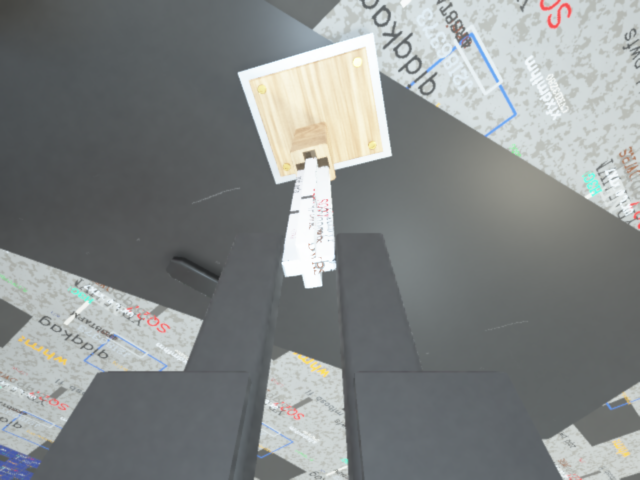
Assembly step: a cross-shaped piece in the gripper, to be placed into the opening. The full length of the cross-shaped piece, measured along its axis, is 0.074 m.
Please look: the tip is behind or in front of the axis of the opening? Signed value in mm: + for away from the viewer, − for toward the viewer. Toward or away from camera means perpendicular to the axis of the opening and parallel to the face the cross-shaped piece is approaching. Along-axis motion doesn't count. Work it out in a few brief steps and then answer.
Tip at [313, 172], opening at [312, 166]
Gap along the axis ≈ 2.5 mm
Pushed straight in, it lands at [313, 170]
Its miss has a component of 4.2 px away from the viewer
Scale that way ≈ 2.18 px/mm
Offset = 4.2 / 2.18 = 1.9 mm
Answer: 1.9
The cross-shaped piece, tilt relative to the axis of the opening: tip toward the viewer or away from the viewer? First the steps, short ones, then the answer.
If it were straight, the cross-shaped piece would be seen about 20° from end-on
It's seen about 18° from end-on
Its back end leans 20 - 18 = 2° toward the viewer, so its tip points away from the viewer
Answer: away
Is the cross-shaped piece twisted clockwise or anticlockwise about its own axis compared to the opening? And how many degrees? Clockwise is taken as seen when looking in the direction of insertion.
5 degrees clockwise
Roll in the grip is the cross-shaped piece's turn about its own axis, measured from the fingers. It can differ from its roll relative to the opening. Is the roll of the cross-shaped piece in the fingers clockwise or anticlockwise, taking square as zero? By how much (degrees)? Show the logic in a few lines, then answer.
Across its tip, its midline runs from [300, 174] to [327, 170]
Square in the fingers, that would run from [300, 172] to [327, 172]
So it's rolled about 9° anticlockwise
Answer: 9 degrees anticlockwise
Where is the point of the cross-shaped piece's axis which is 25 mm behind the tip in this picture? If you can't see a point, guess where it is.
[312, 194]
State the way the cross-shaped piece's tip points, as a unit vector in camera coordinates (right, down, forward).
[0.00, -0.49, 0.87]
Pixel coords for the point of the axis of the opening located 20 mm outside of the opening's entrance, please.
[312, 183]
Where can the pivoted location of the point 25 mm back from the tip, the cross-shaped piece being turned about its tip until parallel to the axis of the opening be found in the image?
[312, 196]
